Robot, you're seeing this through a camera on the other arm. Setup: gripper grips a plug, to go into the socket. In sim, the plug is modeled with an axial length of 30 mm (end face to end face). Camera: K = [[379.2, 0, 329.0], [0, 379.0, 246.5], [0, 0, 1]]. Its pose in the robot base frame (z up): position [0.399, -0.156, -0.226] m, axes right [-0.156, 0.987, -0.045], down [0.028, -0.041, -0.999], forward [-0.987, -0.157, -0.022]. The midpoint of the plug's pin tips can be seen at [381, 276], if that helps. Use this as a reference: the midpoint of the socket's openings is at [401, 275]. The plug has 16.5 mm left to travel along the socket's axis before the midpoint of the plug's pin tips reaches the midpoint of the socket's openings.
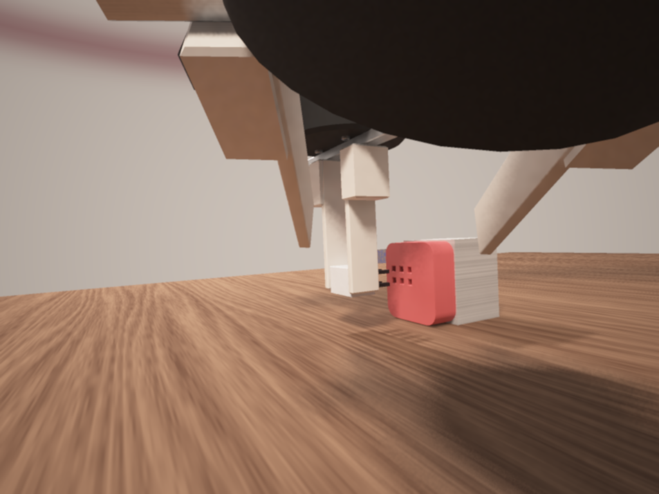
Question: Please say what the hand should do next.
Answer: It's lined up and straight, so push it straight in.
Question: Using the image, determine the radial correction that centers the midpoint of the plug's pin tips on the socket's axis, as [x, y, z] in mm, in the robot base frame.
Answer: [0.1, 0.1, -0.4]
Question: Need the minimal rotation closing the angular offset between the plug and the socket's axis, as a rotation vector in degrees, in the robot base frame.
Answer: [0, 0, 1]
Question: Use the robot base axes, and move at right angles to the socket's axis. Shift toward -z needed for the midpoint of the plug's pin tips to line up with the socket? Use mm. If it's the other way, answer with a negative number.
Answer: 0.4
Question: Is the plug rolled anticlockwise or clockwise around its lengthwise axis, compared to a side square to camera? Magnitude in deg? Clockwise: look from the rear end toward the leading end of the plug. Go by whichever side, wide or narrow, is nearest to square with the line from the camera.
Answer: Clockwise, 7°
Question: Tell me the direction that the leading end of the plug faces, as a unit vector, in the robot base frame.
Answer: [-0.60, 0.80, 0.00]
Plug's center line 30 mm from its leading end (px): [340, 281]
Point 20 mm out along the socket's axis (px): [376, 277]
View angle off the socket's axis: 52°
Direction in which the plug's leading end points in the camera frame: [0.89, -0.05, 0.46]
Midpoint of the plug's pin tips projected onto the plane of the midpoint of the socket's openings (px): [401, 274]
